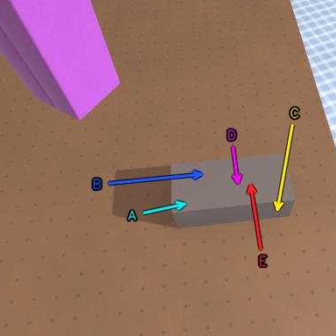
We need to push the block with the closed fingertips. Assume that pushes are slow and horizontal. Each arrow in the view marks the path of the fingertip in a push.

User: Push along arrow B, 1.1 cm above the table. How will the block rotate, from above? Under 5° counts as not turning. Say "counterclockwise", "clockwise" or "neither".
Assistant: clockwise
